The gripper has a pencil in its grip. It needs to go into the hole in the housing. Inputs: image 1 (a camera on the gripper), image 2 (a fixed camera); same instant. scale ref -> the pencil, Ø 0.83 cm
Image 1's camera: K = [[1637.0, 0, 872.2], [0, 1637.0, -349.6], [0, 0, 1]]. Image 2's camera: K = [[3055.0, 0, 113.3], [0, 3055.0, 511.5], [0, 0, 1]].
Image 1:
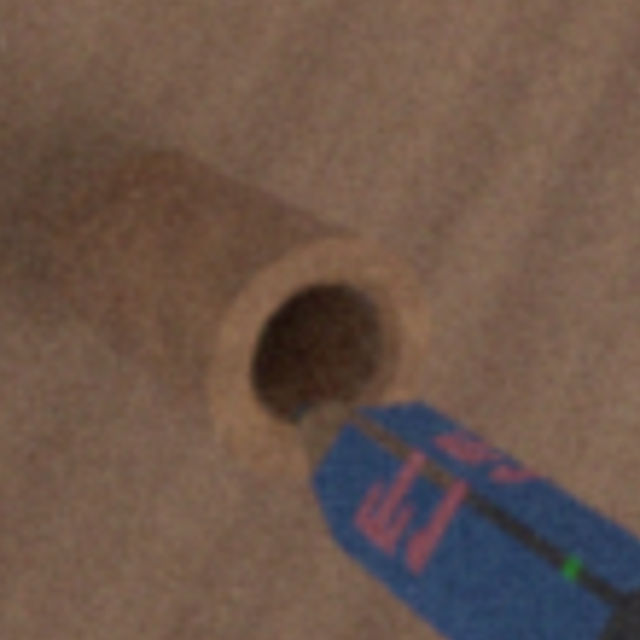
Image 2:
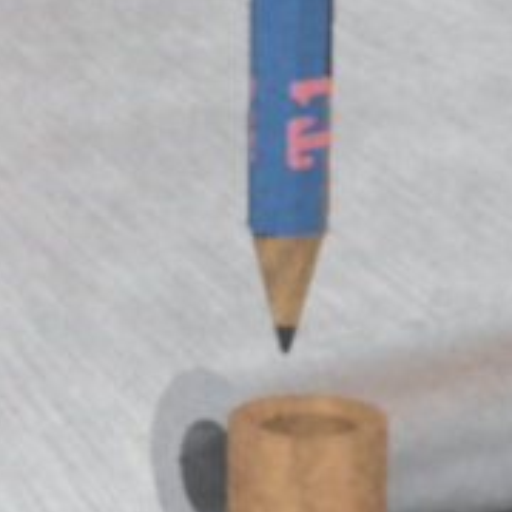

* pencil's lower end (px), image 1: (300, 412)
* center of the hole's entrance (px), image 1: (324, 356)
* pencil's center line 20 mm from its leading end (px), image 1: (436, 513)
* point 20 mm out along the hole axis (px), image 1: (454, 440)
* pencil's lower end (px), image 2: (285, 352)
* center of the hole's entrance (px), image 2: (308, 418)
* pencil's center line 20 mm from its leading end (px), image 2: (288, 147)
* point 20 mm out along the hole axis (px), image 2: (312, 214)
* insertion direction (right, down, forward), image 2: [0.00, 0.94, 0.34]
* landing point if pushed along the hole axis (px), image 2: (284, 407)
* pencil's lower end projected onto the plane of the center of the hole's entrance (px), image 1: (269, 389)

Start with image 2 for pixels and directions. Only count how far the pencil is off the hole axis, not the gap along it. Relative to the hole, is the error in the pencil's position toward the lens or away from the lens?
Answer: Away from the lens

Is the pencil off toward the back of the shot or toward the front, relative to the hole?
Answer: Toward the back

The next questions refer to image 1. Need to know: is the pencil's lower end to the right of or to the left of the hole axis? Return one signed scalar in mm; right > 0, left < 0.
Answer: -4

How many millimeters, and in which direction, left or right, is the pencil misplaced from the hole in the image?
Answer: 4 mm, left
